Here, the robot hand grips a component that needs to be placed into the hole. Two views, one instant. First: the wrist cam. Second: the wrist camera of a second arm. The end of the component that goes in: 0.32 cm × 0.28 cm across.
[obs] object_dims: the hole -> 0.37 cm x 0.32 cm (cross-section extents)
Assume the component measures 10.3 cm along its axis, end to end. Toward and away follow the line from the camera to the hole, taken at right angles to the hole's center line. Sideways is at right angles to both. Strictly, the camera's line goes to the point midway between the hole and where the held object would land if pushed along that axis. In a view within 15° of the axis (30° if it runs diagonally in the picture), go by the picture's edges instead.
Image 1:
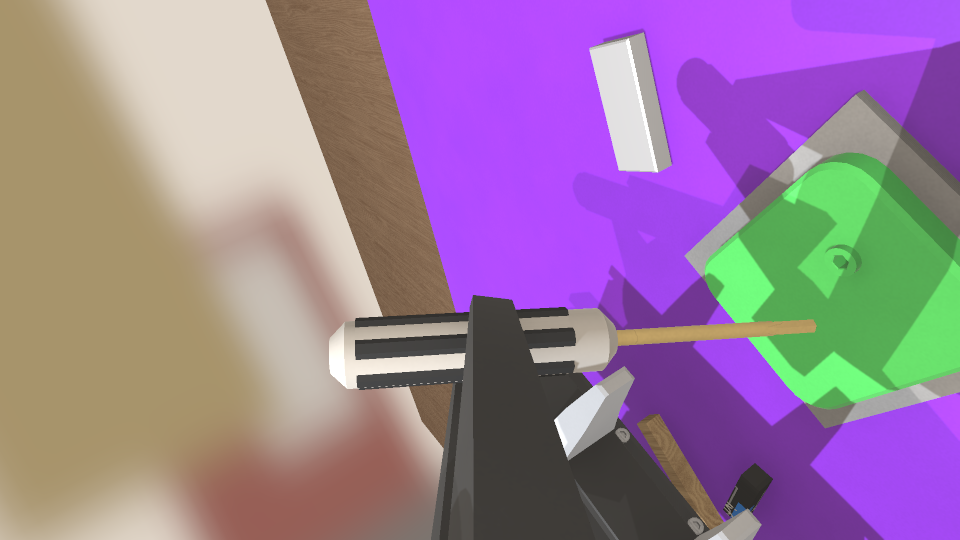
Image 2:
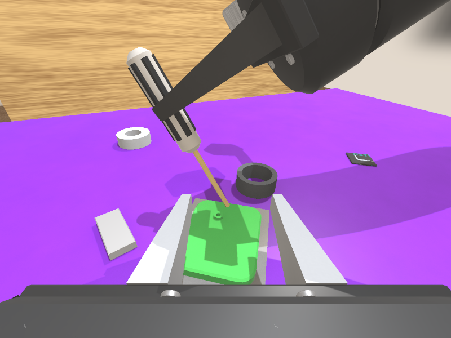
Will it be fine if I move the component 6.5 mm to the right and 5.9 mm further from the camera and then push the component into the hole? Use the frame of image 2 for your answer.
Not yet. That move goes the wrong way. Swing the component's back end 27 degrees to the right and 4 degrees nearer to the camera, pivoting on its tip. Roll it 13 degrees clockwise, as seen from its back end. Shift the component 6.5 mm to the left and 5.9 mm further from the camera. Then guide it straight in.
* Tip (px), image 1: [812, 325]
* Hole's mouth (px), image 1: [840, 262]
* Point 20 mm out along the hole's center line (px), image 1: [783, 302]
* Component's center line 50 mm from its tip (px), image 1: [595, 339]
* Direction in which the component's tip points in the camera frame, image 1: [0.99, -0.04, 0.16]
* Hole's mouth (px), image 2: [218, 214]
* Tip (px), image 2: [227, 206]
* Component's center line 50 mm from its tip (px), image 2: [191, 144]
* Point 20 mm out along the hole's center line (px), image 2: [218, 193]
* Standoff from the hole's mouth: 14.1 mm
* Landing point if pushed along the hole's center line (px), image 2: [227, 220]
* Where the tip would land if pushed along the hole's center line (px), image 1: [849, 297]

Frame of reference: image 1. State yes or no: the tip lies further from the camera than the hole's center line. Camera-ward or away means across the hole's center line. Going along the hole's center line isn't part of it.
Yes

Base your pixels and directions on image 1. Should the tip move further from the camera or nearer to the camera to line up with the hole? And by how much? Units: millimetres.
Nearer, 5.1 mm
